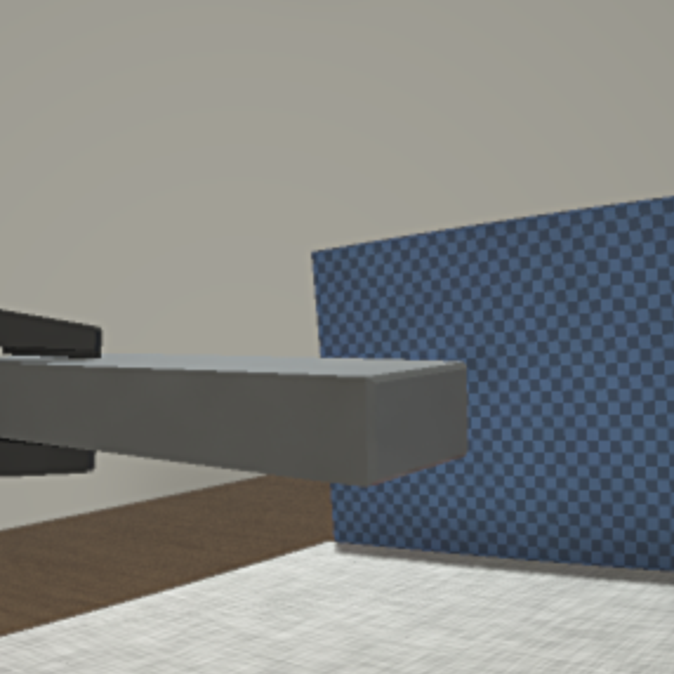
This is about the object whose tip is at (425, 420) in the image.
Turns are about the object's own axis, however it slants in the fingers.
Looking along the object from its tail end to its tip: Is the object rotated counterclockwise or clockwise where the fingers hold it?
Clockwise
